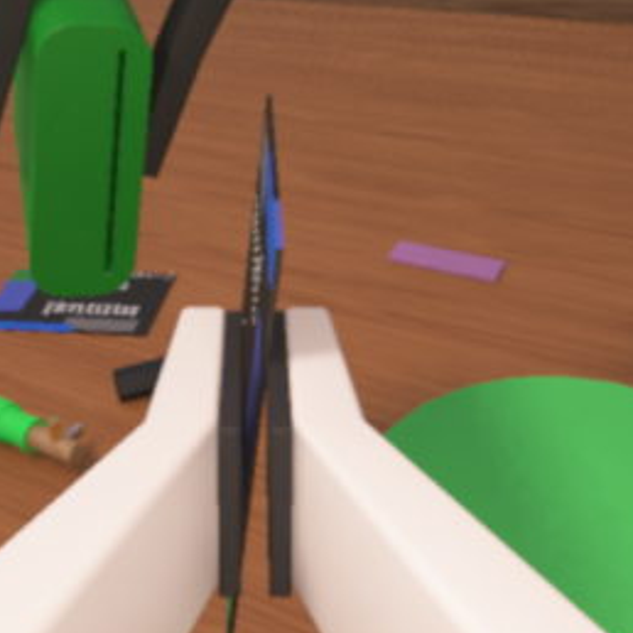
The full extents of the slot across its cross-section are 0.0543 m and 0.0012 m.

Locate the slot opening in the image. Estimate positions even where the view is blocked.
[115, 168]
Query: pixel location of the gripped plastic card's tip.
[253, 223]
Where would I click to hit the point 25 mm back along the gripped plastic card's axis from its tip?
[253, 269]
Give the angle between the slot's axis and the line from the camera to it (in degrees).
29.5
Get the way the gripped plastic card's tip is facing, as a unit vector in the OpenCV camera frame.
[0.00, -0.24, 0.97]
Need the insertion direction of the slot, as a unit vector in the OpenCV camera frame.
[-0.26, -0.44, 0.86]
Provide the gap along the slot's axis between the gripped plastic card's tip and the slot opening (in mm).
23.7
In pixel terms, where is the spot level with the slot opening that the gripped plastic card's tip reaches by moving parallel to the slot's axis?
[226, 168]
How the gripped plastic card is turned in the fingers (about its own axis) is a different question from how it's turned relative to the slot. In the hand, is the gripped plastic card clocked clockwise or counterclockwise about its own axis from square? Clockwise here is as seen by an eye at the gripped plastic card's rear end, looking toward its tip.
Clockwise
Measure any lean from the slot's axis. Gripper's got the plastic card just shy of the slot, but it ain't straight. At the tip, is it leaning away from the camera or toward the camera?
Away
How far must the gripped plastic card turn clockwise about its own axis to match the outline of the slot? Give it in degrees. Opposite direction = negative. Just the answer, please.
-1.2
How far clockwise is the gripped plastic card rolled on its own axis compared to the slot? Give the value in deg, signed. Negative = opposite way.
1.2
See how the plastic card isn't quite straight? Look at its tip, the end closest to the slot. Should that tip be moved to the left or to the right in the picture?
Left
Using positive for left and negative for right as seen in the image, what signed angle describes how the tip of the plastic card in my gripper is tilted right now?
-10.1°
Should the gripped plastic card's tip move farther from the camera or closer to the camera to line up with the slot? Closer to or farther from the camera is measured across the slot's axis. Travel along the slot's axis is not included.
Closer
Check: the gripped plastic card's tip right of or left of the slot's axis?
Right
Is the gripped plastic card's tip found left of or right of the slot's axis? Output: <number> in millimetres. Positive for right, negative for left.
22.8
